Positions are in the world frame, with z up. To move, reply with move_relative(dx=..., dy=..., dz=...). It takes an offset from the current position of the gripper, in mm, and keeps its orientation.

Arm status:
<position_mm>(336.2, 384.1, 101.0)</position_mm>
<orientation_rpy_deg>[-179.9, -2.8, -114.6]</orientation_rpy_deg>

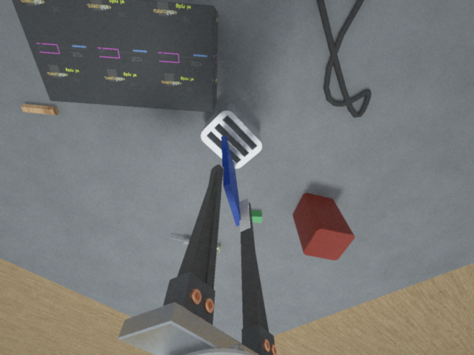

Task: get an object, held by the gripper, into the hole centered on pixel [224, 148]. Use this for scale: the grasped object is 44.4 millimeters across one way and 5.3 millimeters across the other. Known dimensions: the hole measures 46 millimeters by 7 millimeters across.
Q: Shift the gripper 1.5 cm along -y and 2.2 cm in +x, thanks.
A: move_relative(dx=22.0, dy=-15.0, dz=0.0)
